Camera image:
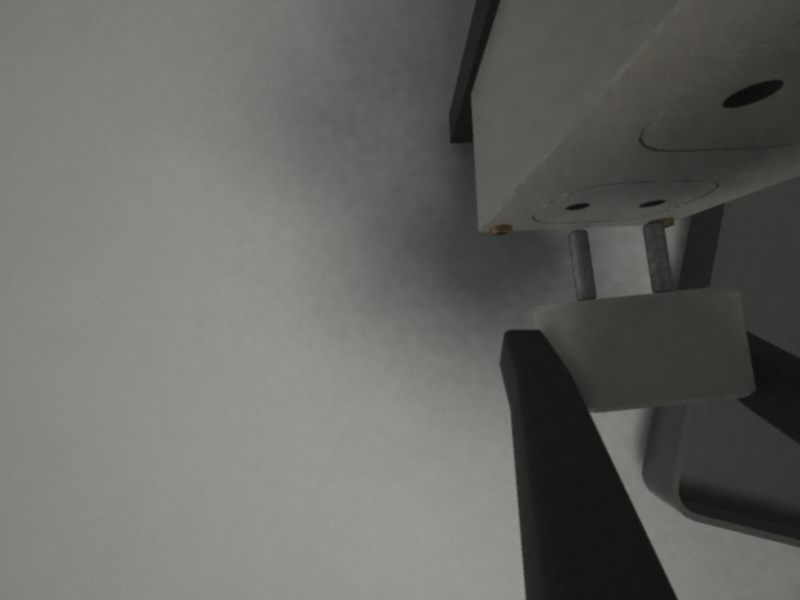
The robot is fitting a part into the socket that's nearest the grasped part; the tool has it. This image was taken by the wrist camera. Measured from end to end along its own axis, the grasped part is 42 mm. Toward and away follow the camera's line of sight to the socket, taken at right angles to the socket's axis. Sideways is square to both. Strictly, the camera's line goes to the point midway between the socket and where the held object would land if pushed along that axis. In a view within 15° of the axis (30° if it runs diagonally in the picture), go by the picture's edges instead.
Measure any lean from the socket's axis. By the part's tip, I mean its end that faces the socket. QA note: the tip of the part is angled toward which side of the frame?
Left
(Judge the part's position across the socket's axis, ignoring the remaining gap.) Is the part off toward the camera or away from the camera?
toward the camera
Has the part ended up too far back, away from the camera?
No
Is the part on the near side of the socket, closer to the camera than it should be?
Yes
